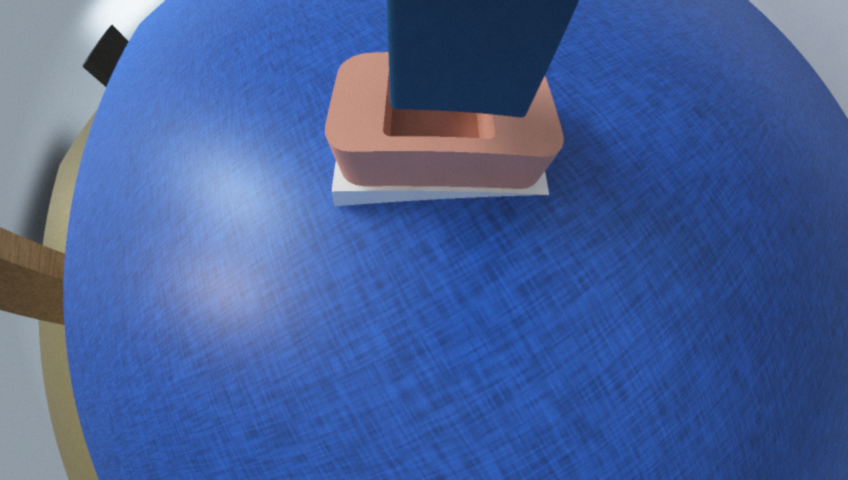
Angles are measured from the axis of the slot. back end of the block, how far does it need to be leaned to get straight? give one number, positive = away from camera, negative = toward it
-2°

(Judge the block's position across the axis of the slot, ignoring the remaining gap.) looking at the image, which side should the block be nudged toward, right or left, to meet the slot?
left

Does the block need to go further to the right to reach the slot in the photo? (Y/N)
N

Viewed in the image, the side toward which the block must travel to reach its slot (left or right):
Left

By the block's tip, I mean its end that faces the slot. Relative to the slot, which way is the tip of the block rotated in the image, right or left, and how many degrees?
Left, 2 degrees

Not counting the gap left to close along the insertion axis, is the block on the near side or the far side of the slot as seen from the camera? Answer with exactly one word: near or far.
near

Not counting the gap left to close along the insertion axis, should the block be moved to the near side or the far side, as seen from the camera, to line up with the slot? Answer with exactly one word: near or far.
far

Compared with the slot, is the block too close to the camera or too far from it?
Too close
